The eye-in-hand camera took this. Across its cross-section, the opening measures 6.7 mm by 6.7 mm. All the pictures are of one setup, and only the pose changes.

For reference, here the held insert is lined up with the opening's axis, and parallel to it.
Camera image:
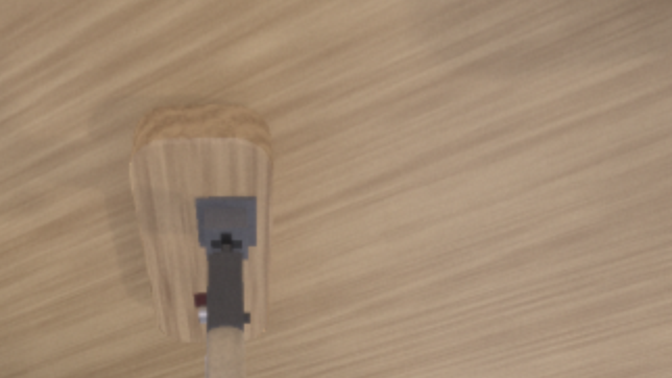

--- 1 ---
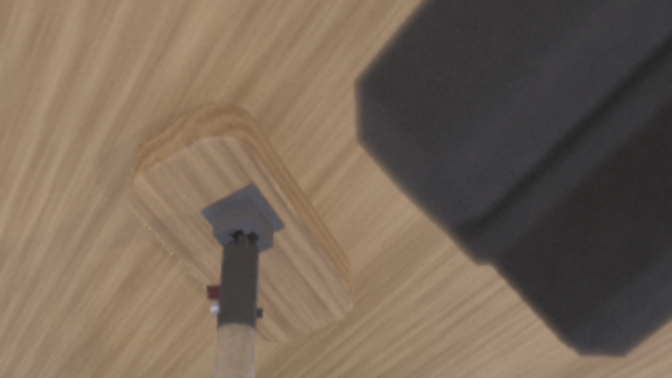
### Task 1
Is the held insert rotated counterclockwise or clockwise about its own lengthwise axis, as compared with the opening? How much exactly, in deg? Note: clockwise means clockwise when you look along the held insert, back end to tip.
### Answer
Clockwise, 31 deg
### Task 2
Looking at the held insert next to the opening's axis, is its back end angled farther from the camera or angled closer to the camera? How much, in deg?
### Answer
Farther, 4 deg
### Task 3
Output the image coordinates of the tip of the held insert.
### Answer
(242, 244)
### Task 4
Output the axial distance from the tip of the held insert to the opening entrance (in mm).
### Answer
0.8 mm

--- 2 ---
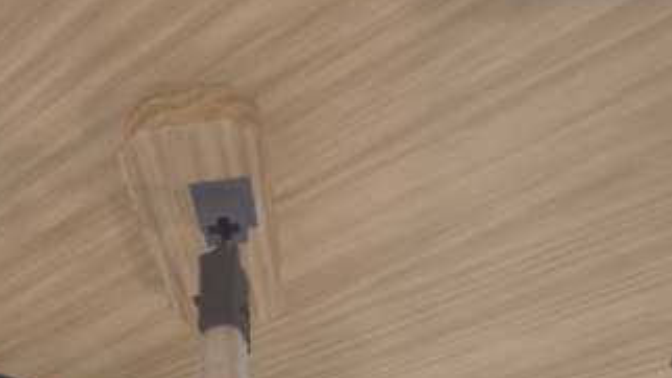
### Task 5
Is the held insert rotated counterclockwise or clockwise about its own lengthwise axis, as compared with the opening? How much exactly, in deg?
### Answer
Counterclockwise, 9 deg
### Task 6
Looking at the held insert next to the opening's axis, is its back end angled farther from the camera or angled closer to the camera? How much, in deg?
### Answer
0 deg
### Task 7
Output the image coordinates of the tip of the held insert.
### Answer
(225, 249)
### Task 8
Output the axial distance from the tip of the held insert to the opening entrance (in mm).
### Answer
4.8 mm

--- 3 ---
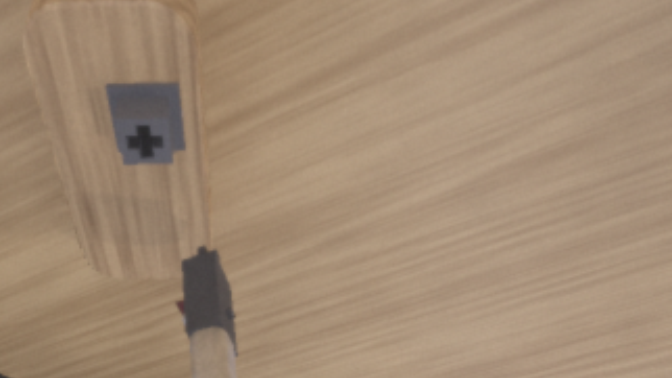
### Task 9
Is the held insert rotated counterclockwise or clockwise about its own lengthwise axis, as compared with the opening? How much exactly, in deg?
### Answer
Counterclockwise, 16 deg
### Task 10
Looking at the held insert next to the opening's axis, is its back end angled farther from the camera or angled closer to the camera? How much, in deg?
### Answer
Closer, 1 deg
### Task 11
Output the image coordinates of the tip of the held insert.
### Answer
(205, 255)
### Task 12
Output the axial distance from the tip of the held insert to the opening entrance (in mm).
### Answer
0.4 mm

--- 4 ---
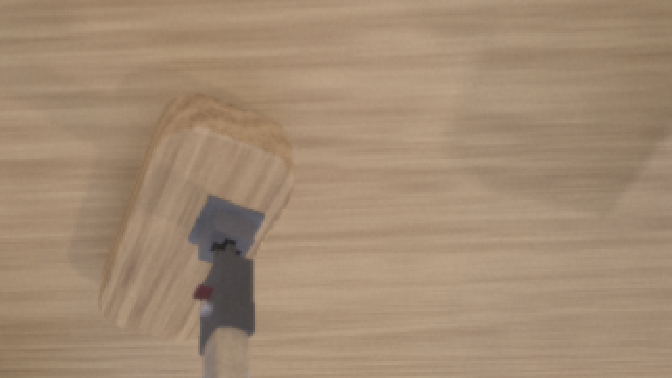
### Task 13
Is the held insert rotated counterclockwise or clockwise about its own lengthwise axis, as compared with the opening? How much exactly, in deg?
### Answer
0 deg
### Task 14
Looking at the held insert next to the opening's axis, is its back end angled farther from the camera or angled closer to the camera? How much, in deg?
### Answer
0 deg
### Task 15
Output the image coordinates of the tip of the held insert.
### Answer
(226, 254)
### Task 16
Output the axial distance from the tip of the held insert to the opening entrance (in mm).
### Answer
1.0 mm

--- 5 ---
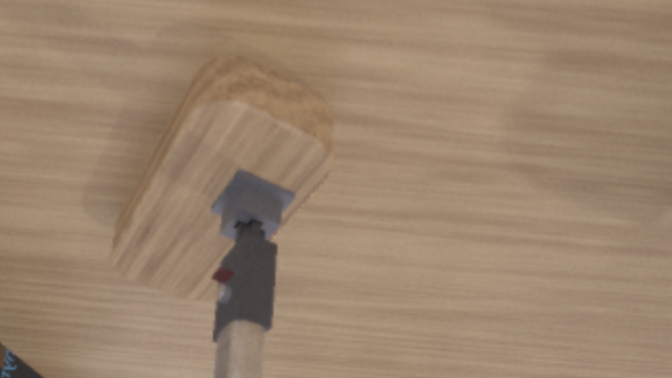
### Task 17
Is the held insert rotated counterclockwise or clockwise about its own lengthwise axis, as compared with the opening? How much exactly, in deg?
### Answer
0 deg
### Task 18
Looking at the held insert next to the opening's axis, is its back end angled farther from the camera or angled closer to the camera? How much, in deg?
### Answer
0 deg
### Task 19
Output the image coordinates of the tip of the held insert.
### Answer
(250, 231)
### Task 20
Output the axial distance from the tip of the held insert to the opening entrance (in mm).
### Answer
0.2 mm

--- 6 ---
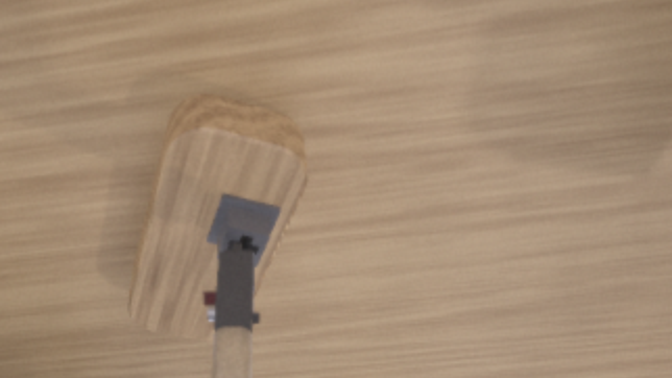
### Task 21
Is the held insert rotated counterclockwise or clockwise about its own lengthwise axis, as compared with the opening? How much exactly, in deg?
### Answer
Counterclockwise, 18 deg
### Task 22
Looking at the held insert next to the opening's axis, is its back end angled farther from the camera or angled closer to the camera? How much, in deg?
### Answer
Farther, 1 deg
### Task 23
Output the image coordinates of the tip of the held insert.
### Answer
(237, 252)
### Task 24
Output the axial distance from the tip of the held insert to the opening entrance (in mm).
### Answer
2.0 mm

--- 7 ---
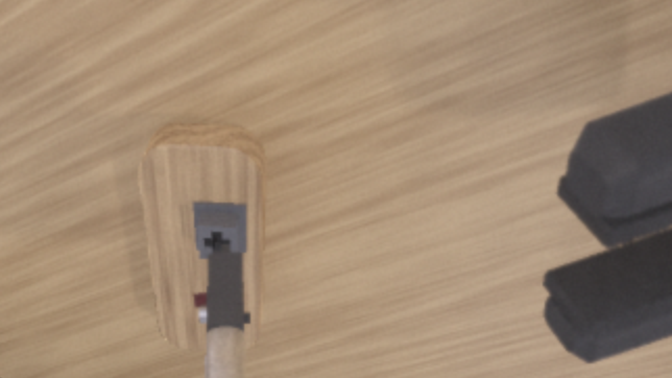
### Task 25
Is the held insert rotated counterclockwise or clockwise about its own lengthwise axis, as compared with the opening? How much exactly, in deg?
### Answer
0 deg
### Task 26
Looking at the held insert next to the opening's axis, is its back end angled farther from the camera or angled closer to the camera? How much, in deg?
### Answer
Farther, 8 deg
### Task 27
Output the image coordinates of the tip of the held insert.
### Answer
(226, 254)
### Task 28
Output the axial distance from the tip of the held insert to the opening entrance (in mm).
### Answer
19.7 mm
